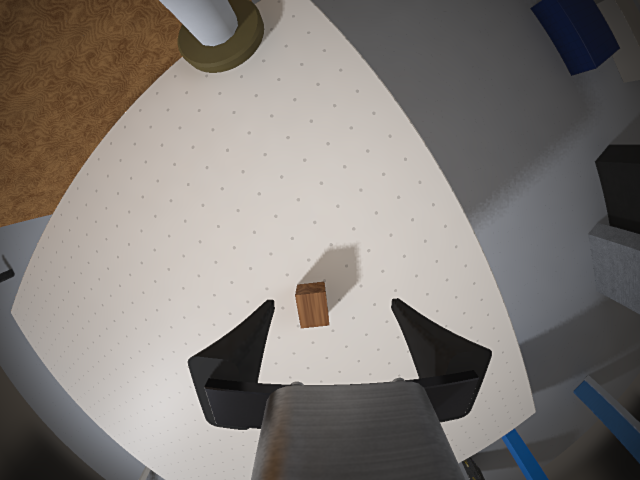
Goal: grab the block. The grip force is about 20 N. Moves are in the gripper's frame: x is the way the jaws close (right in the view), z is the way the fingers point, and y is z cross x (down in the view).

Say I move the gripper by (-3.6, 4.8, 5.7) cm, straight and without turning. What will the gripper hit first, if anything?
Nothing

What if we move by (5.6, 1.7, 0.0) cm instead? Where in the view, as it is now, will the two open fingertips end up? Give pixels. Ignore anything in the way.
(359, 326) and (460, 319)

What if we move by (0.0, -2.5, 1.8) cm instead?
(276, 260) and (387, 259)

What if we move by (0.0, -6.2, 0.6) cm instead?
(271, 207) and (395, 207)

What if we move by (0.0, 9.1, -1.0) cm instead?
(282, 412) and (380, 410)
